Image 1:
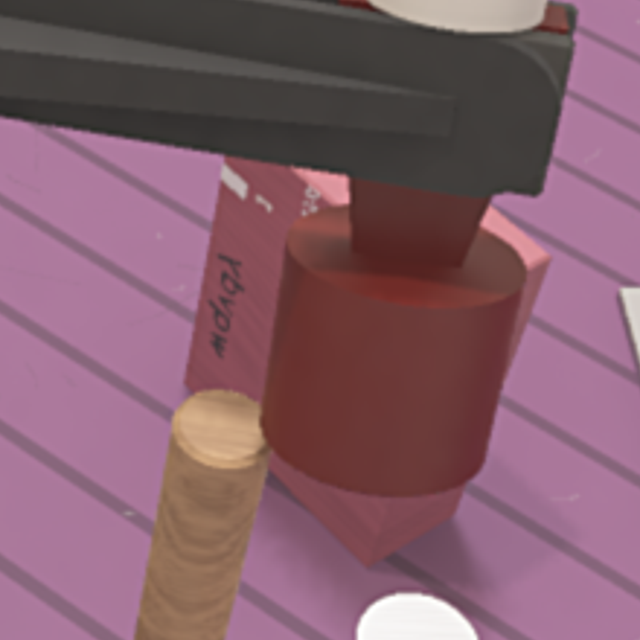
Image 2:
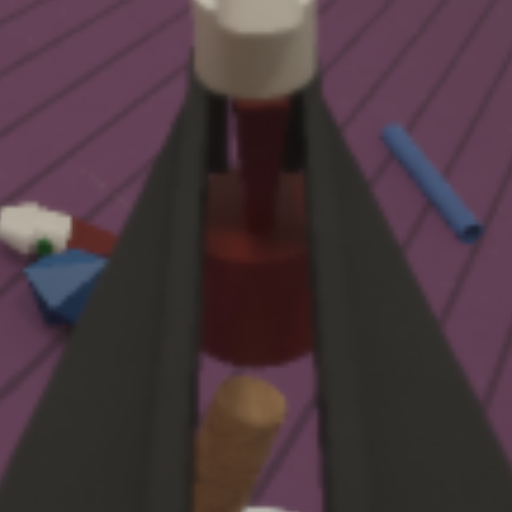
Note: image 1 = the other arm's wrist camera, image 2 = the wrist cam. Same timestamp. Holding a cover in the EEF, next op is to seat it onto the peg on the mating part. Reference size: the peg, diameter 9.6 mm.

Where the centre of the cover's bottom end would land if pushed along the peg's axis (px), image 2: (250,335)
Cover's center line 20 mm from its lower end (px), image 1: (409,235)
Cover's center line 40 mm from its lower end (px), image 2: (255,68)
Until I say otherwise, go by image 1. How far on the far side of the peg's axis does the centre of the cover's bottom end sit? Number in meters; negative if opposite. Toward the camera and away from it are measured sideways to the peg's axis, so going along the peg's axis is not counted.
0.0000
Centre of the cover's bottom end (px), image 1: (372,437)
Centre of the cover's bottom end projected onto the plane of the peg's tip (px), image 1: (364,460)
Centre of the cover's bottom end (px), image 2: (257,317)
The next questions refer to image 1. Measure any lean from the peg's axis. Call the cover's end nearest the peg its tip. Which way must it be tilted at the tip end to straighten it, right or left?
left
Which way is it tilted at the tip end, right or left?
right
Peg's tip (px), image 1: (224,424)
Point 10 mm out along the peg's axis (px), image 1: (240,349)
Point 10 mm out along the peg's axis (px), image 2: (277,340)
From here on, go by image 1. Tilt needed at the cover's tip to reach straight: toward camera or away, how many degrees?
Away, 18°
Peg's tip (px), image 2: (253,397)
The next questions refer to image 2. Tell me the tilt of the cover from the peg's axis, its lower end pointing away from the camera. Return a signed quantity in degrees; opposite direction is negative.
+9
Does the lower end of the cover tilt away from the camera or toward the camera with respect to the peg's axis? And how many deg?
Away, 9 degrees
